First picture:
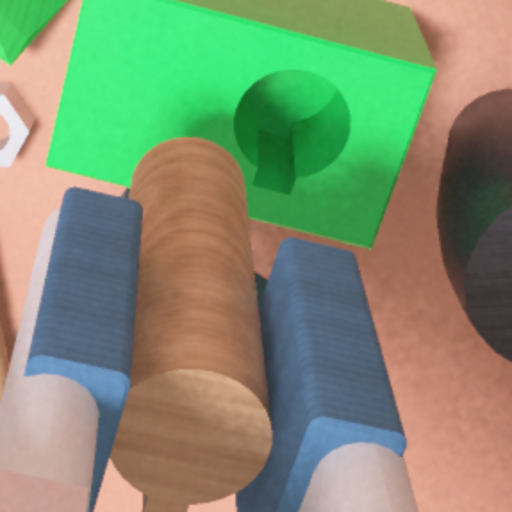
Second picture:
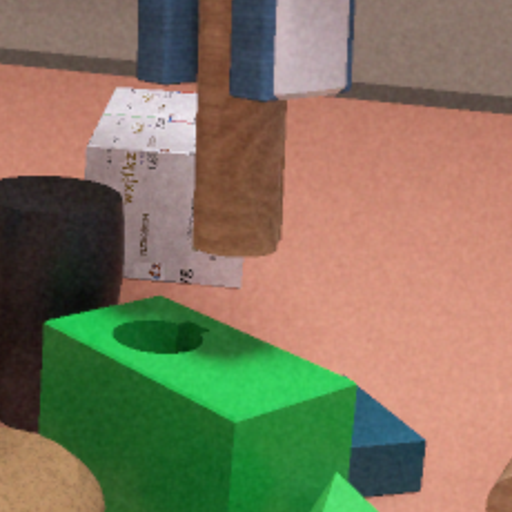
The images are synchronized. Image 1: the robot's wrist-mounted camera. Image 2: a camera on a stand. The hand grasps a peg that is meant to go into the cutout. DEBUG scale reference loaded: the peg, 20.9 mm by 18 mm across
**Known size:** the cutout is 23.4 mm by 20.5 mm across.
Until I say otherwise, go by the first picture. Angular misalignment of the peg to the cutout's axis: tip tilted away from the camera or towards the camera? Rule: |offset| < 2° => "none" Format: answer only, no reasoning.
none

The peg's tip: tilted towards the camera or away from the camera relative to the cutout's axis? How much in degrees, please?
towards, 1°

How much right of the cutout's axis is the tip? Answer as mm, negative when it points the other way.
-17.0

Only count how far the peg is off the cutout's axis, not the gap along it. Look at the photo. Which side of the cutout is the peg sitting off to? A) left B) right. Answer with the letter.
A

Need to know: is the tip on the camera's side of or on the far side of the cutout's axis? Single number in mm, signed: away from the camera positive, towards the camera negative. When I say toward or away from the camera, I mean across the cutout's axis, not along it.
1.7

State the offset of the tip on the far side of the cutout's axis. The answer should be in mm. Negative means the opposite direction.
1.7

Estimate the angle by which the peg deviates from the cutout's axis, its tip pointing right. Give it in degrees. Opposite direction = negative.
-3
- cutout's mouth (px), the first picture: (292, 124)
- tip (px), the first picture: (187, 189)
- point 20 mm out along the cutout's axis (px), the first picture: (295, 170)
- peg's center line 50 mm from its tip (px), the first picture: (188, 370)
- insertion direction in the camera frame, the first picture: [0.06, -0.40, 0.91]
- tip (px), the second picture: (234, 246)
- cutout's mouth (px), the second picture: (157, 336)
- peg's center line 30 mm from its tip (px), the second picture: (239, 108)
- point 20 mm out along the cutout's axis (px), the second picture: (163, 251)
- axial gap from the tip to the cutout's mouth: 24.9 mm
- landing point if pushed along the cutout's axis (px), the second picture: (226, 355)
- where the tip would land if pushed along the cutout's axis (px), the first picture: (195, 131)

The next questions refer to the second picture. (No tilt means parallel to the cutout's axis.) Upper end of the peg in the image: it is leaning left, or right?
left

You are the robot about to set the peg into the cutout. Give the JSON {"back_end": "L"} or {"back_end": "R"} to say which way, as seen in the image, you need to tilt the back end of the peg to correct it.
{"back_end": "R"}

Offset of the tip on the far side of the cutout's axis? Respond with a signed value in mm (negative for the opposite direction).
-7.3

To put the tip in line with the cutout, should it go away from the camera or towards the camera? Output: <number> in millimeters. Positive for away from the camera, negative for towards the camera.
7.3
